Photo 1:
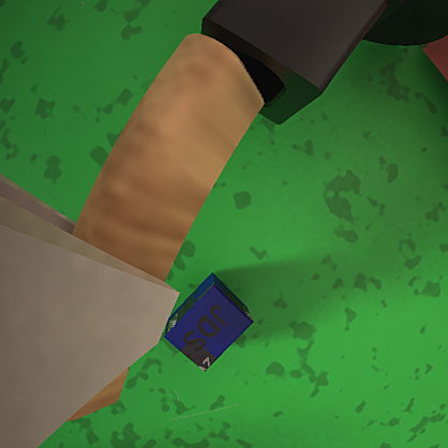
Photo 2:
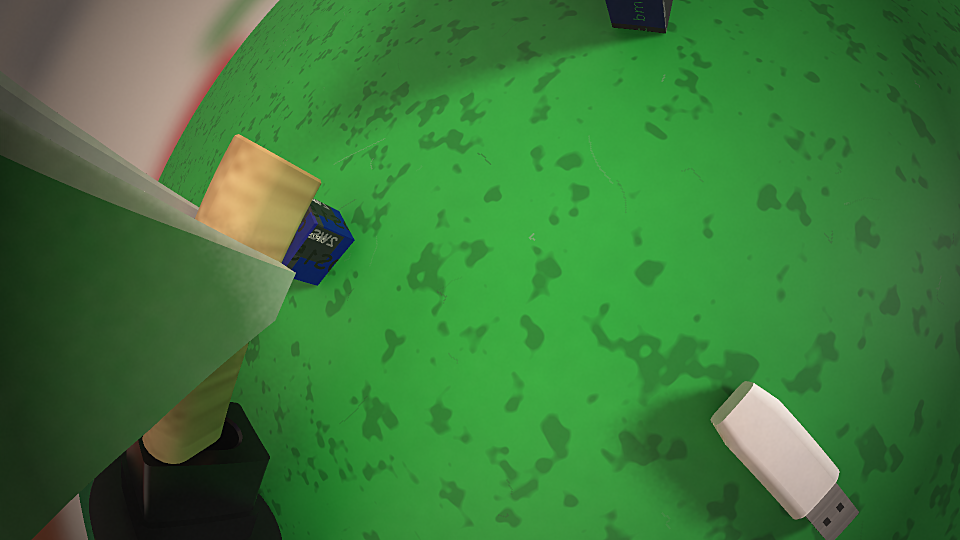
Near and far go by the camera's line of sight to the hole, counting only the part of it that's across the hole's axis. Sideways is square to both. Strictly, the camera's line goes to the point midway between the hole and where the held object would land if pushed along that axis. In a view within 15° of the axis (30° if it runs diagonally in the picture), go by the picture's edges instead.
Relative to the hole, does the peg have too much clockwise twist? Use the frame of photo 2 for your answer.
No.
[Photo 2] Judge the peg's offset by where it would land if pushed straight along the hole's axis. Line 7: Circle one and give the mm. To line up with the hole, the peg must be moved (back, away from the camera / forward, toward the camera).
Back, away from the camera, 7 mm
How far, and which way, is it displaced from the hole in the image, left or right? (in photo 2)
4 mm left
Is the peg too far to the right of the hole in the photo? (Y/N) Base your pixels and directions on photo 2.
N
